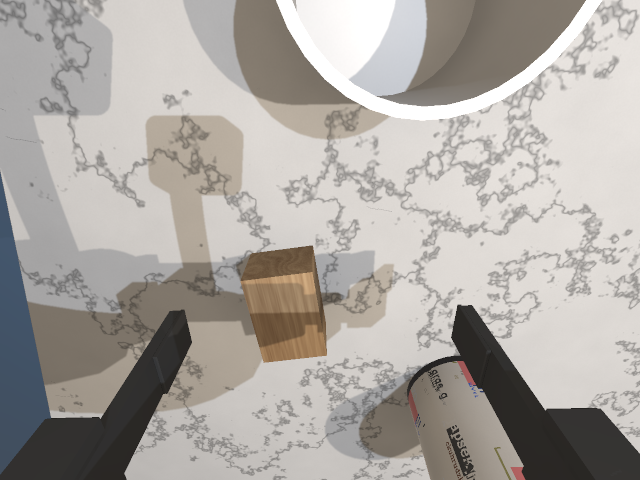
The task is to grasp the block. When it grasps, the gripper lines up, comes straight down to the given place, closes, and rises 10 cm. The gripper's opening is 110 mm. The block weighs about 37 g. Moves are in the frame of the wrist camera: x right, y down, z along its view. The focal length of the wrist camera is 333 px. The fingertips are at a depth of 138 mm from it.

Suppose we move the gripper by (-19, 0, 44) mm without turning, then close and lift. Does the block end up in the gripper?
Yes

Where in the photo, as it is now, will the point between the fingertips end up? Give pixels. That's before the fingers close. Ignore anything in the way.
(287, 304)

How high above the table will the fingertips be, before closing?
23 mm
